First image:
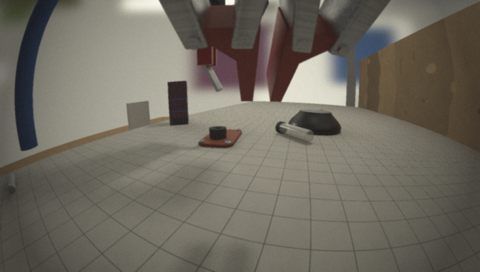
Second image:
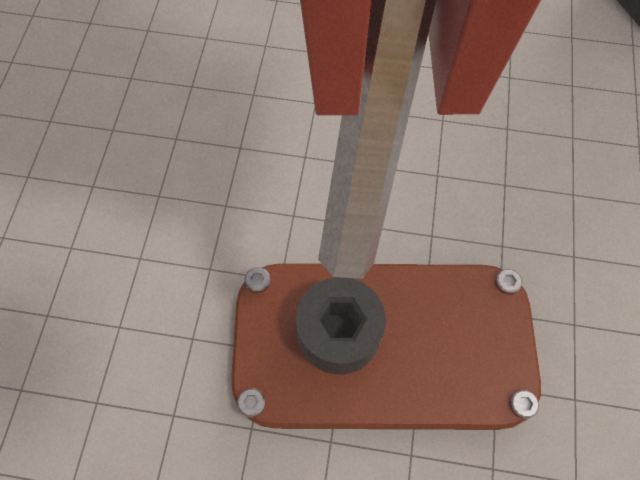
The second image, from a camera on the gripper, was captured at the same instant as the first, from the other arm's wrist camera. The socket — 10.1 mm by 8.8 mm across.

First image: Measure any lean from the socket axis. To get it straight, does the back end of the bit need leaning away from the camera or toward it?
Toward the camera
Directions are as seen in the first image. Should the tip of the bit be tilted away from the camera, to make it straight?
Yes
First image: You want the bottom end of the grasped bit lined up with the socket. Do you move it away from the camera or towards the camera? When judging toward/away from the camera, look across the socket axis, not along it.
Away
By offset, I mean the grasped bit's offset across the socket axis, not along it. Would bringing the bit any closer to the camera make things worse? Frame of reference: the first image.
Yes
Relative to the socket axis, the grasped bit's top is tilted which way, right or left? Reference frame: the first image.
Left
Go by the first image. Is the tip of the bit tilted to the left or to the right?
The tip is tilted to the right.
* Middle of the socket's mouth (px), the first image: (217, 127)
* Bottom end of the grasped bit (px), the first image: (219, 90)
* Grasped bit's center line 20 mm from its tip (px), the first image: (212, 76)
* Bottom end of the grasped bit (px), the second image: (345, 264)
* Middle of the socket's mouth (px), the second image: (340, 318)
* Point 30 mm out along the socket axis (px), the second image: (346, 273)
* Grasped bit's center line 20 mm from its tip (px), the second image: (366, 161)
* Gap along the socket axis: 45 mm
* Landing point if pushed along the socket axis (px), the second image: (337, 335)
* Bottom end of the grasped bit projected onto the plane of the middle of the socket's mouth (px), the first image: (220, 128)
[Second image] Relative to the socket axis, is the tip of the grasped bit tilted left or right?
Left
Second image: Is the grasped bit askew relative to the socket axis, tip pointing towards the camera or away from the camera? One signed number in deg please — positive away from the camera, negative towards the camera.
-29
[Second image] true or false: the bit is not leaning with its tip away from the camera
true
